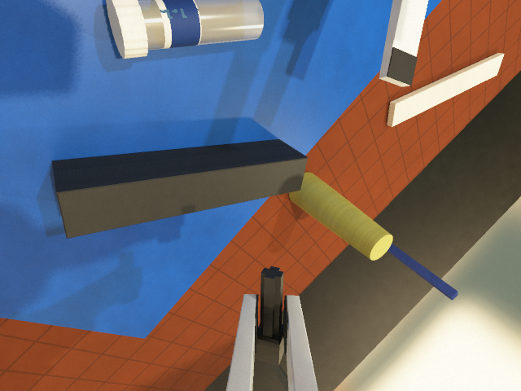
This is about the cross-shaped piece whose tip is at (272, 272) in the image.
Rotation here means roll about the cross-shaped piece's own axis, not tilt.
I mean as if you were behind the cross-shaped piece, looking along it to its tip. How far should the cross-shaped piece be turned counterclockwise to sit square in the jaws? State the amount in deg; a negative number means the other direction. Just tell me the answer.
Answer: -19
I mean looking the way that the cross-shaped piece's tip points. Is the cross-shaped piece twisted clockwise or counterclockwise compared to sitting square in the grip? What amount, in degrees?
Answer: Counterclockwise, 19 degrees
